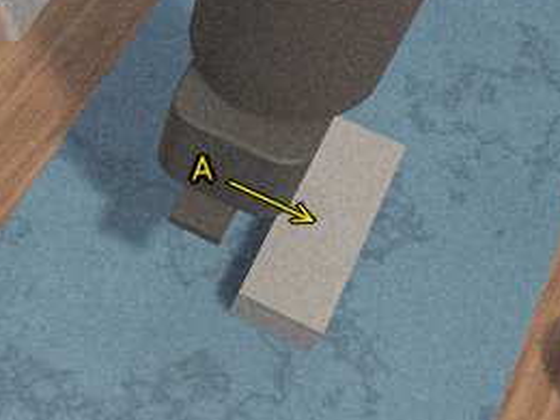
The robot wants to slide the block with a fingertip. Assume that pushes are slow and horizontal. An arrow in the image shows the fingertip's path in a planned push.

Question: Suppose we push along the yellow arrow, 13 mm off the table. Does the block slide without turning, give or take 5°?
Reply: Yes.
